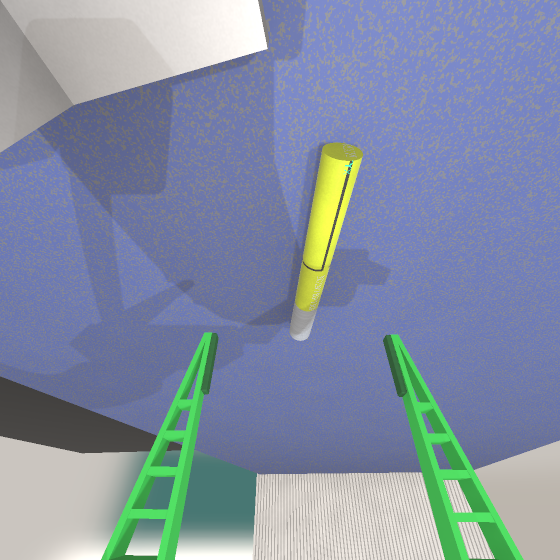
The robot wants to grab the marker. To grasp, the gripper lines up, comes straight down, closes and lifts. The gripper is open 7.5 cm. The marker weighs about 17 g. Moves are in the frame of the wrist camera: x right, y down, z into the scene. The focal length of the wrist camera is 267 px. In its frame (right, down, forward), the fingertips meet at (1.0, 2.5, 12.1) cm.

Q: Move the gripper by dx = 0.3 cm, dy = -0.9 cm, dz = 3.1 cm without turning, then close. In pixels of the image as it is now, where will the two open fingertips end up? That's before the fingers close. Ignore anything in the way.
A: (236, 308) and (368, 309)

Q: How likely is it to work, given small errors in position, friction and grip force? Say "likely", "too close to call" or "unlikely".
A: unlikely
